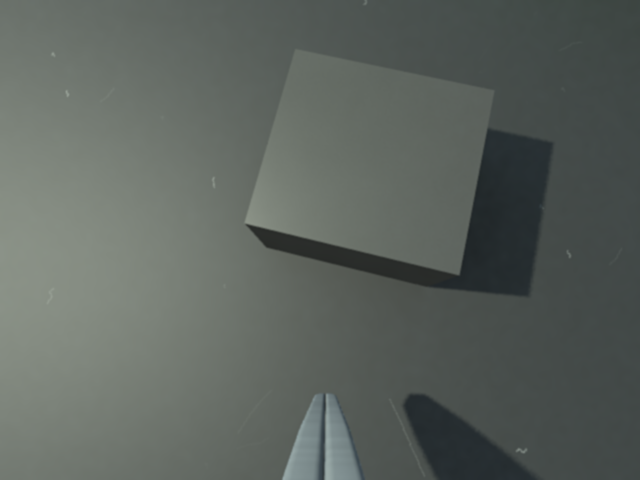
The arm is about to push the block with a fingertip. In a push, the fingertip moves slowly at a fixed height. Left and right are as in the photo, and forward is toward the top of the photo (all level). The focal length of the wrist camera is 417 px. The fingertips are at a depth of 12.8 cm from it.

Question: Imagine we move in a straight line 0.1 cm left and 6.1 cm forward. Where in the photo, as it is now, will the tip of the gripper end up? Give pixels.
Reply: (323, 207)

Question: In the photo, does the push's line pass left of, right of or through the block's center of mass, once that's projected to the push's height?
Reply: Left of it

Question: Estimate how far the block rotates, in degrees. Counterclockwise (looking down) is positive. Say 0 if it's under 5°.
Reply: -9

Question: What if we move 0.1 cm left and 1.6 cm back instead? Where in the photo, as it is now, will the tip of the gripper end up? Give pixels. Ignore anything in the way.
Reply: (321, 454)

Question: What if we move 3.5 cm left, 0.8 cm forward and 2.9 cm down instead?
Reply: (234, 362)
